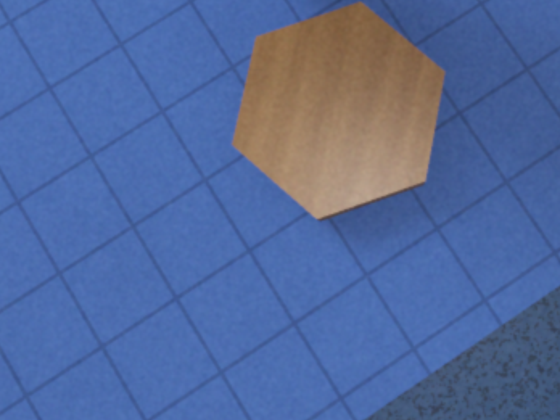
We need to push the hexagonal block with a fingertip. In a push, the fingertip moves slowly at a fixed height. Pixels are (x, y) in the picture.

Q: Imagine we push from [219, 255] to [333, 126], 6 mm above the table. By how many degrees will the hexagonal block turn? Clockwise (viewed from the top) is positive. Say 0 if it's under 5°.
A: 0
